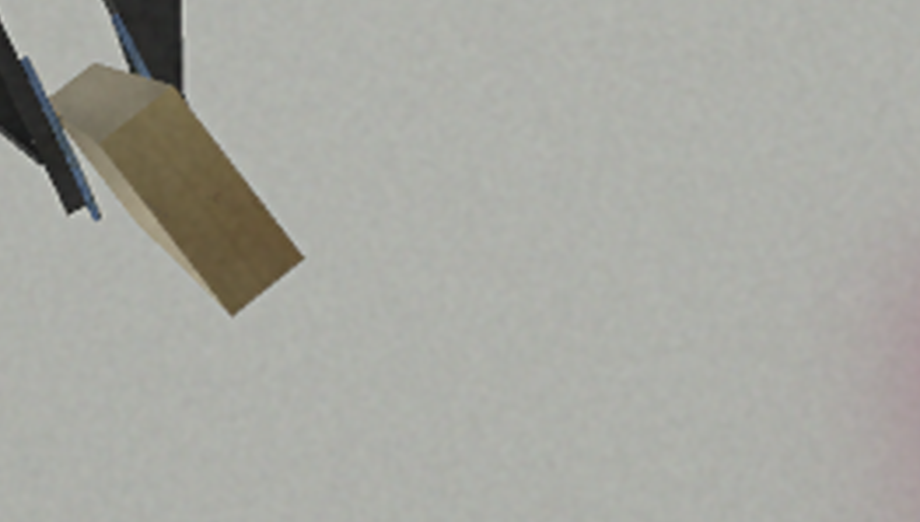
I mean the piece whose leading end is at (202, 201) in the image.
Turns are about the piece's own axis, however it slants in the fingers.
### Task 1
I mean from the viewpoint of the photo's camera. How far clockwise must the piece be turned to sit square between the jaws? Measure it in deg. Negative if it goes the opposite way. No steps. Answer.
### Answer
13
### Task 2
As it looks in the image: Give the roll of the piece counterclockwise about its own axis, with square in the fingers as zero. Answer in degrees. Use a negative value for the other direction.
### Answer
13
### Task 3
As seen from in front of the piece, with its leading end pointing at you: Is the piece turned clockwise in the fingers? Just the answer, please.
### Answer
No
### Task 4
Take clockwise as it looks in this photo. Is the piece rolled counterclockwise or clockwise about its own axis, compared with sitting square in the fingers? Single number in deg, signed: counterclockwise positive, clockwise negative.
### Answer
13
